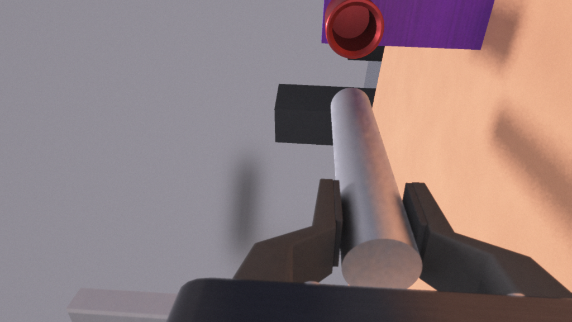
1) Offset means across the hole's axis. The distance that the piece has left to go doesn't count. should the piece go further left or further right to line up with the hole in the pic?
further right
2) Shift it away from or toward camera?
Toward
